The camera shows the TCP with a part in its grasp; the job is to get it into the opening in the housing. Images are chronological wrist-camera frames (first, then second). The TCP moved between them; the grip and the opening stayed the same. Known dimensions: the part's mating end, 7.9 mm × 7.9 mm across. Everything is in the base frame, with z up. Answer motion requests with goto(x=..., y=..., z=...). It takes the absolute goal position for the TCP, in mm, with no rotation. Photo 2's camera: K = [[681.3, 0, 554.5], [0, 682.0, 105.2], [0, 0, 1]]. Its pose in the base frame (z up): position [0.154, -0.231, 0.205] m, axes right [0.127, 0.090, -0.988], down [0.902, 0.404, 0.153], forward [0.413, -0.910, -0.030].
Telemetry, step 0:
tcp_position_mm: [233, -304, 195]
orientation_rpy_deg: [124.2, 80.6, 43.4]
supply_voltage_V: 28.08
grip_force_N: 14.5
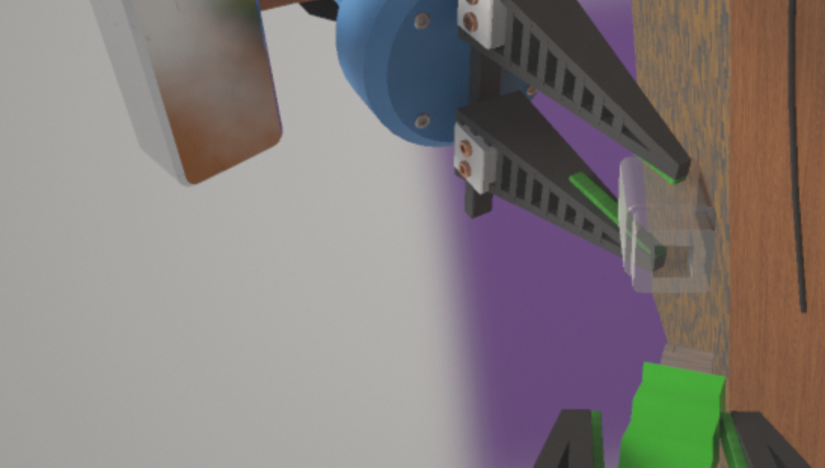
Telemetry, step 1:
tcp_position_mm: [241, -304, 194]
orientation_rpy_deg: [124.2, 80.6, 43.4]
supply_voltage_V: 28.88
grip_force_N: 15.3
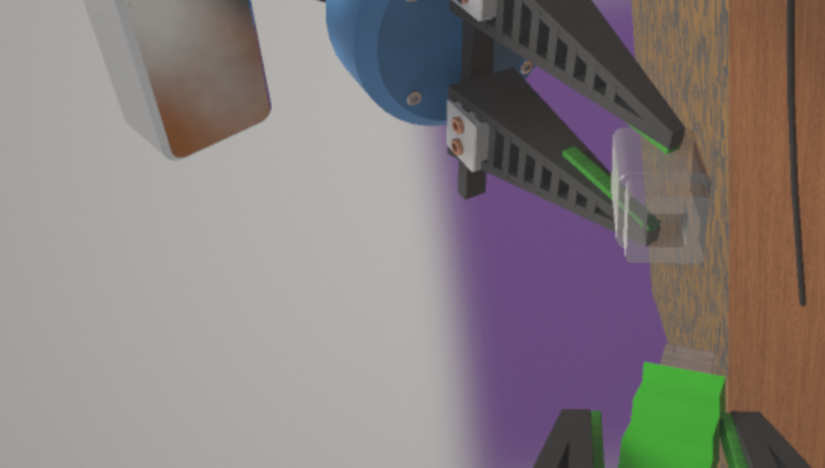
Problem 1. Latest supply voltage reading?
28.88 V
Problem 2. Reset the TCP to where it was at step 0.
goto(x=233, y=-304, z=195)
